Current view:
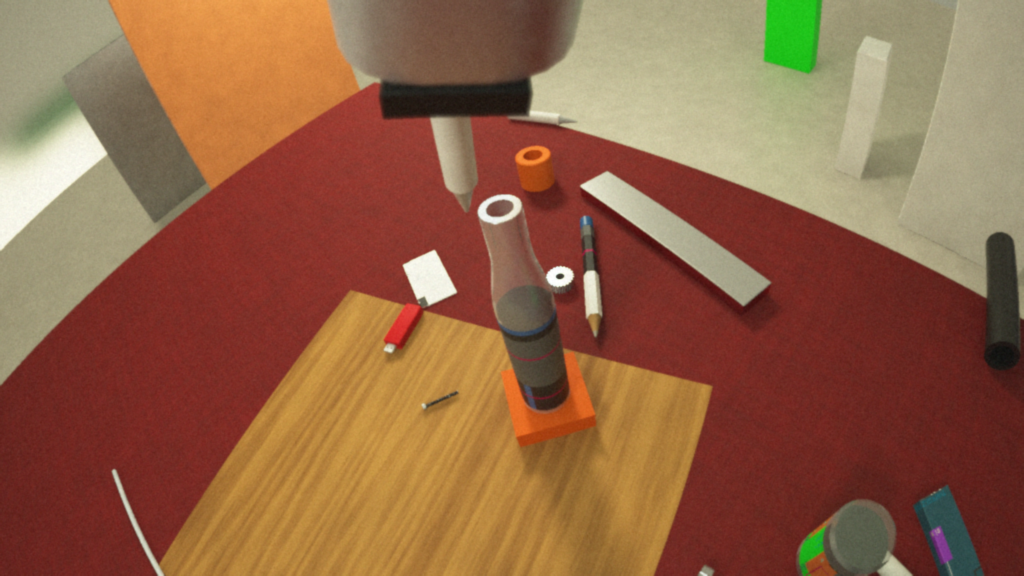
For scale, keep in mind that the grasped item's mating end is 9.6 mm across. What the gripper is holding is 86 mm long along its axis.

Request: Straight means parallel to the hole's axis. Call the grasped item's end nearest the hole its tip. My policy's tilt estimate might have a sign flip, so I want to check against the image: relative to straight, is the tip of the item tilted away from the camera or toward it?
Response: The tip is tilted away from the camera.

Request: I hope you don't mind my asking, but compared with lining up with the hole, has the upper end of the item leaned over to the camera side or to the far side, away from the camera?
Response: Camera side

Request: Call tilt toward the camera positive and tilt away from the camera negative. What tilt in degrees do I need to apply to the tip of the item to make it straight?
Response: +21.9°

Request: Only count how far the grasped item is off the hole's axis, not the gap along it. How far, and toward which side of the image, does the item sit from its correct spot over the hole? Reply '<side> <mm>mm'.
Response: left 13mm

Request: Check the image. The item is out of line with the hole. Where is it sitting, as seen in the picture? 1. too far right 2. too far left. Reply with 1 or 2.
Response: 2

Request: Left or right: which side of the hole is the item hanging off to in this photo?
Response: left

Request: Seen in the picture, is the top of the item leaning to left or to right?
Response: right

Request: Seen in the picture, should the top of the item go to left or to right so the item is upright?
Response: left
